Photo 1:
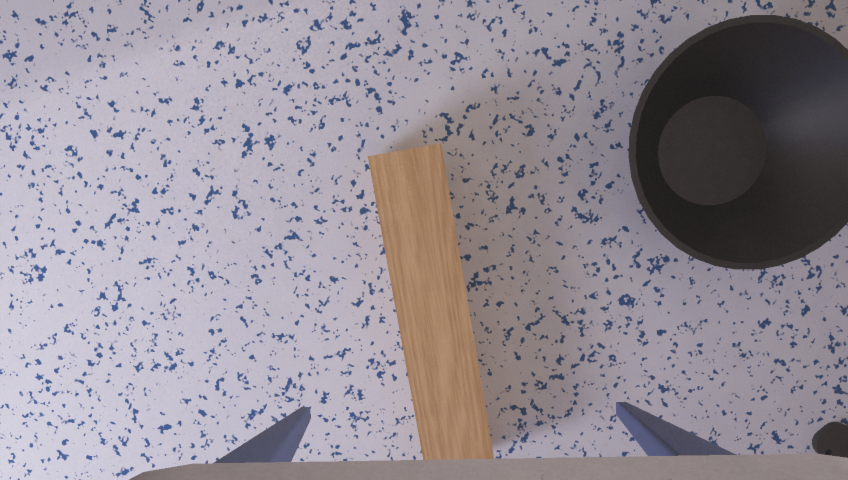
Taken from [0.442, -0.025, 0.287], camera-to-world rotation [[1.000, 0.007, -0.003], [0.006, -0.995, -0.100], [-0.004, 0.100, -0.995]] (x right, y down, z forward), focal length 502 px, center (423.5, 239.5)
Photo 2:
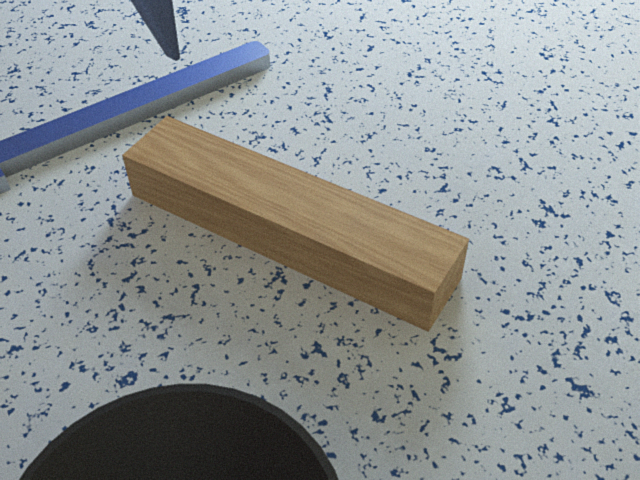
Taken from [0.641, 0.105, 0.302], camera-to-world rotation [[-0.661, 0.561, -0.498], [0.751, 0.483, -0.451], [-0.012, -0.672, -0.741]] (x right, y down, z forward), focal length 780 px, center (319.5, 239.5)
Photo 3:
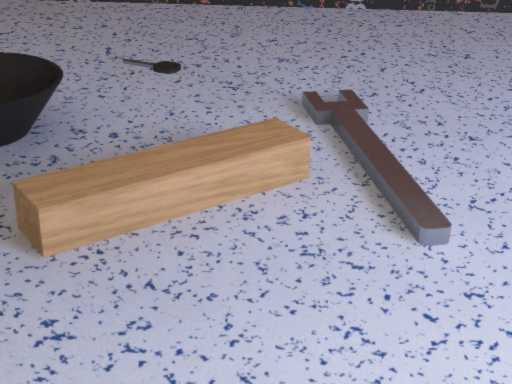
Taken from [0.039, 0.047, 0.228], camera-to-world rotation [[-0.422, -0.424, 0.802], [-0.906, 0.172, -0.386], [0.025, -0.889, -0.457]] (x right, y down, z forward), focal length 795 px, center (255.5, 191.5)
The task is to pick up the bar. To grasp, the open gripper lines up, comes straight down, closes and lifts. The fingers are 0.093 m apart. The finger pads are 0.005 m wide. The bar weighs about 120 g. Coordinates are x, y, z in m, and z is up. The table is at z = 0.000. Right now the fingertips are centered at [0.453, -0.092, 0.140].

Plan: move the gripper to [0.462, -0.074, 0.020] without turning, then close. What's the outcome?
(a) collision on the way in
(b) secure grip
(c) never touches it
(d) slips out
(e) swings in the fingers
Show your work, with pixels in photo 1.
Open fingertips: [376, 282] and [548, 279]
Their height above the table: 0.020 m
Way in: clear.
The fingers overlap it by 0.010 m from their tips.
Width at the pads: 0.037 m
Once gripped, the pads press on it head-on.
Weight: about 120 g
Center of mass: [434, 314], 0.020 m horizontally from the middle of where it's gripped
The pads can hold that.
Answer: b

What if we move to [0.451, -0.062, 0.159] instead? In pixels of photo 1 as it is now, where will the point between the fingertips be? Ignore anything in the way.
[459, 334]

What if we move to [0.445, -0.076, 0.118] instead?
[434, 337]

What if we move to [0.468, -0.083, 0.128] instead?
[504, 370]

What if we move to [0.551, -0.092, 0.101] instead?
[711, 368]

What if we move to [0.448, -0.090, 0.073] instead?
[439, 339]

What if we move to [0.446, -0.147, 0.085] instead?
[433, 477]

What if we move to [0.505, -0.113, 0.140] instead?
[629, 478]
